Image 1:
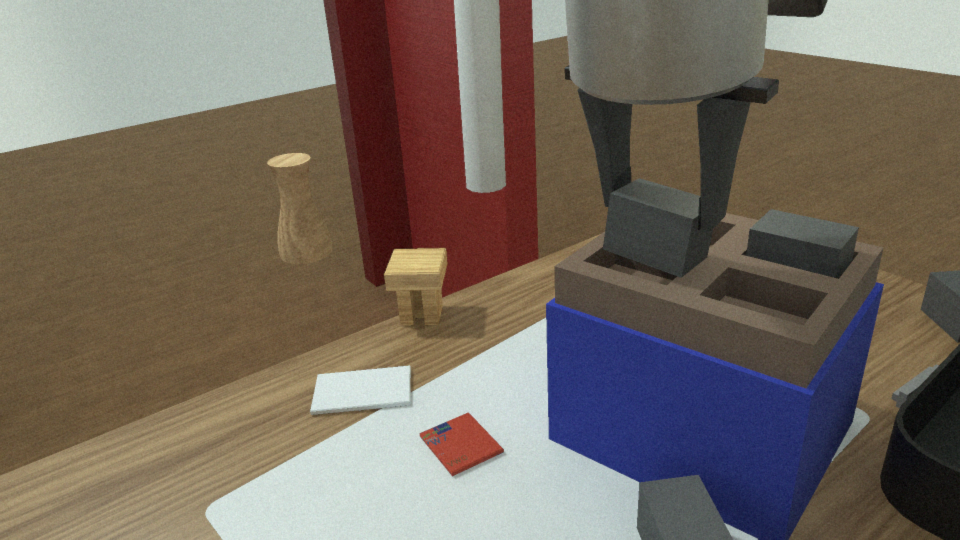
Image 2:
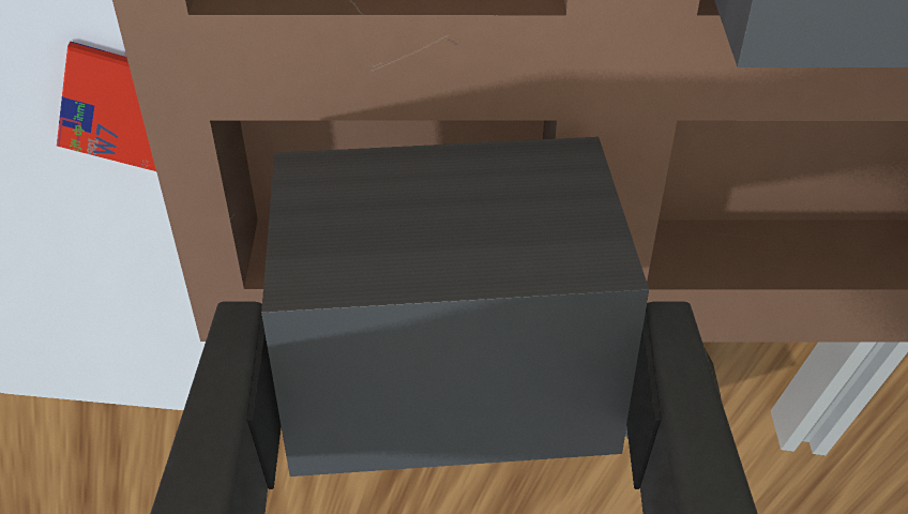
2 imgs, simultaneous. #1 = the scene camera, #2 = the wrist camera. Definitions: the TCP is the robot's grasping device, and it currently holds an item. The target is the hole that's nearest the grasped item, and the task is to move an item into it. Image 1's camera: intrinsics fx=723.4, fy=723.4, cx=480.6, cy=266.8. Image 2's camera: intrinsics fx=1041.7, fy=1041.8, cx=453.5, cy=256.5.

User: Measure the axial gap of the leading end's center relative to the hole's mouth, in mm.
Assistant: 5.0 mm

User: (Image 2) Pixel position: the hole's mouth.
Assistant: (388, 211)

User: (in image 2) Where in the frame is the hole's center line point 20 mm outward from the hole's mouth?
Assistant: (381, 317)

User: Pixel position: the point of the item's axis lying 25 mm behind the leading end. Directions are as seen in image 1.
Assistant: (663, 205)

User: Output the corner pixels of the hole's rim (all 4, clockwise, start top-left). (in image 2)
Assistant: (209, 120), (556, 120), (542, 289), (243, 289)

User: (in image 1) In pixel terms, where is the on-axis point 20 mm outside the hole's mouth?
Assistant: (641, 222)

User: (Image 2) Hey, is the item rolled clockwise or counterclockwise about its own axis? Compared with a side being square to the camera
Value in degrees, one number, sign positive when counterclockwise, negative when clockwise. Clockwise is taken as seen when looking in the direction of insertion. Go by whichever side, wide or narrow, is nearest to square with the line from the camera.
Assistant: -4

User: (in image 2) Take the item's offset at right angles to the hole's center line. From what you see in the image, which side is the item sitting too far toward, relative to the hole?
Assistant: The right

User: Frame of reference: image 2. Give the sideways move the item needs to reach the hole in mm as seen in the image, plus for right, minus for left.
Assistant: -7.1 mm

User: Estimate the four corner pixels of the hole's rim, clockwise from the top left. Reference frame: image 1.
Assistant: (582, 261), (615, 237), (697, 258), (666, 285)

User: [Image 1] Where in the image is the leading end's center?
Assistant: (654, 253)

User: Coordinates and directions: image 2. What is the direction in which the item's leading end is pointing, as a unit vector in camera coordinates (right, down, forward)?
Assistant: [-0.08, -0.65, 0.75]

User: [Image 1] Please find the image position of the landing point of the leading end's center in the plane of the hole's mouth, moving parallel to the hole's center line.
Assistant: (654, 262)

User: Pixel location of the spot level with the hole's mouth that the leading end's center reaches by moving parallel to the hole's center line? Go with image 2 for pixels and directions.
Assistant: (439, 204)

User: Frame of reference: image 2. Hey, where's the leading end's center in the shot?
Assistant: (439, 229)

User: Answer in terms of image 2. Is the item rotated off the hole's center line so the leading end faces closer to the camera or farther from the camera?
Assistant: farther

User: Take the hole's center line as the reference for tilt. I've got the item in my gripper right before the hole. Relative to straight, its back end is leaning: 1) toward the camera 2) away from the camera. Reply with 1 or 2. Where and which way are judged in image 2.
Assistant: 1

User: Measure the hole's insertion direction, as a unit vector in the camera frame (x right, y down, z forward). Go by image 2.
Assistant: [0.00, -0.70, 0.71]

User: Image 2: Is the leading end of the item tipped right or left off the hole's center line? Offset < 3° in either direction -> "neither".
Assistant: left

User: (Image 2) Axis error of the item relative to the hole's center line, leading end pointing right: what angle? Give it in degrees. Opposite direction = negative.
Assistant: -5

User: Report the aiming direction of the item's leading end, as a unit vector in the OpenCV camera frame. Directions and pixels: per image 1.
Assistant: [-0.04, 0.88, 0.47]

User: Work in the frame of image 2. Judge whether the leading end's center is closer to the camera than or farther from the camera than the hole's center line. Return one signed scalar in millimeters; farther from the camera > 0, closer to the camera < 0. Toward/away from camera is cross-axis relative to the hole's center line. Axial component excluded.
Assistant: -1.6

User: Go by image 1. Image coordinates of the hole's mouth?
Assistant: (639, 259)
